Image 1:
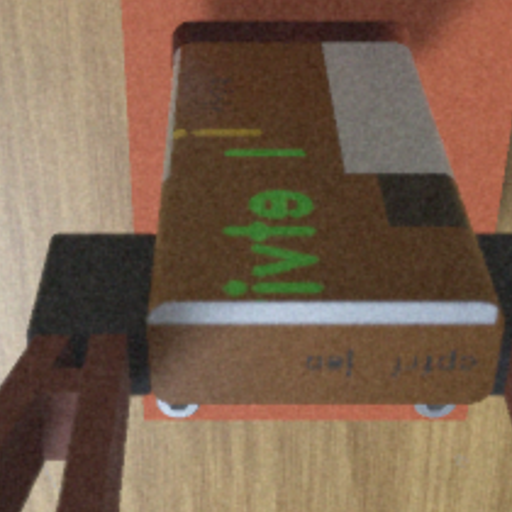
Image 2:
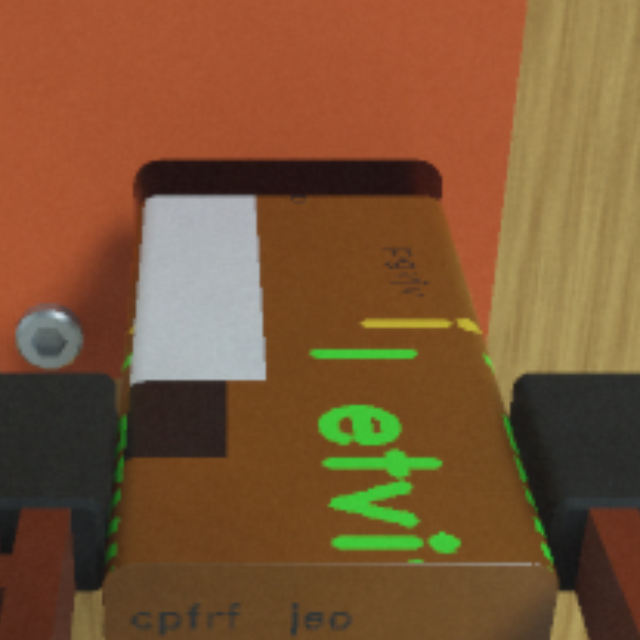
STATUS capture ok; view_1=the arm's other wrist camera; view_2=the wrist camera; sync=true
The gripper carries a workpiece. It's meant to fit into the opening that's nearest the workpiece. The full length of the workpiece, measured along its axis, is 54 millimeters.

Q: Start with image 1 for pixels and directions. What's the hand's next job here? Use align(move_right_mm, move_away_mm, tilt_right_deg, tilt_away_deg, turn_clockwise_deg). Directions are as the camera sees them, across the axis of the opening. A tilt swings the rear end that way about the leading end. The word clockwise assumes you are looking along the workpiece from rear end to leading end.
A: align(-0.1, 0.2, 0, 0, 0)
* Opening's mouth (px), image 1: (289, 64)
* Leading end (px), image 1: (292, 83)
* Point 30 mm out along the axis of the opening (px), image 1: (302, 179)
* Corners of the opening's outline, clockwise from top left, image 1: (171, 20), (411, 20), (402, 107), (173, 107)
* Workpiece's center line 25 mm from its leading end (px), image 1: (303, 184)
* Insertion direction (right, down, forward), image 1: [0.00, -0.55, 0.83]
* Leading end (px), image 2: (289, 247)
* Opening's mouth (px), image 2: (286, 215)
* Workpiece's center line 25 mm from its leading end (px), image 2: (303, 389)
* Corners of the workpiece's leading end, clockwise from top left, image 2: (135, 196), (446, 196), (436, 297), (138, 297)
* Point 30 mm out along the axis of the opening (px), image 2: (303, 378)
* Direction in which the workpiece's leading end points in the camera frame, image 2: [0.00, -0.55, 0.83]
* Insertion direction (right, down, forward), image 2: [0.00, -0.55, 0.83]
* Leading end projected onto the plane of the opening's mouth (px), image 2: (286, 218)
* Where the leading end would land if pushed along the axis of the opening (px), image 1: (289, 63)
